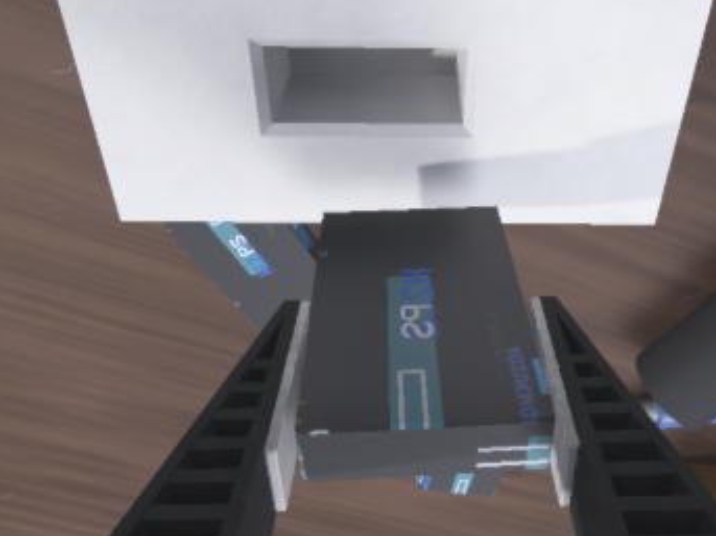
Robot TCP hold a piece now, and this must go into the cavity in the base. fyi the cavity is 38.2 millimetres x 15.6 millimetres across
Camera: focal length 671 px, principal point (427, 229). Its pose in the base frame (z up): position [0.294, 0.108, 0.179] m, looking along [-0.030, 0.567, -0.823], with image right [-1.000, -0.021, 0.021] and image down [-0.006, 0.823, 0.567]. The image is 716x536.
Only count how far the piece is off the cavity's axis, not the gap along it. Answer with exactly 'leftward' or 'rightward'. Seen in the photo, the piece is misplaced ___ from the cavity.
rightward
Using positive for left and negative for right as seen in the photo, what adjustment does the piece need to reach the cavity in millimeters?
+10.1 mm
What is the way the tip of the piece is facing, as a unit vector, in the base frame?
[0.04, 0.02, -1.00]
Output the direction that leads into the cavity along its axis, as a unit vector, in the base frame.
[0.00, 0.00, -1.00]
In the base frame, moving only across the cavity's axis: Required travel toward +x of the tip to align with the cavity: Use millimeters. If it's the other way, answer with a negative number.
8.7
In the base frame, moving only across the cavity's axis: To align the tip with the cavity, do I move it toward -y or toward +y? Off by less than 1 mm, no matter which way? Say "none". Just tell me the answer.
-y
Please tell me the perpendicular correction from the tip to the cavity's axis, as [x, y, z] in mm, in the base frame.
[8.7, -23.1, 0.0]
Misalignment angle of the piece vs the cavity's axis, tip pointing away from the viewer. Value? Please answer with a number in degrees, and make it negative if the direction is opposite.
1.2
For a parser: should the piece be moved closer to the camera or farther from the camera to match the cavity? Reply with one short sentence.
It should be moved closer to the camera.
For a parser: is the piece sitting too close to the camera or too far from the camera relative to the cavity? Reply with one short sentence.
It is too far from the camera.
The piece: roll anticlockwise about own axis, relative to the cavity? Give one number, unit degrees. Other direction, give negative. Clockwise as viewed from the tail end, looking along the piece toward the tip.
1.4
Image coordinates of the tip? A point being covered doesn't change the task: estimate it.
(411, 230)
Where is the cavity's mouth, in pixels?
(366, 90)
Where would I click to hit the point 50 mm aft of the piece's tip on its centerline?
(426, 439)
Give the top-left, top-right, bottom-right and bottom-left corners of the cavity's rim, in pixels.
(260, 49), (468, 52), (464, 128), (269, 127)
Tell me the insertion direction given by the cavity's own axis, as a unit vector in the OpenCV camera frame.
[-0.02, -0.57, 0.82]
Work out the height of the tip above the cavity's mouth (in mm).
13.2 mm
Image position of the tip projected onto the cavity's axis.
(361, 120)
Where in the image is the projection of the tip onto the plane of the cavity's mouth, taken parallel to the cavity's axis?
(411, 194)
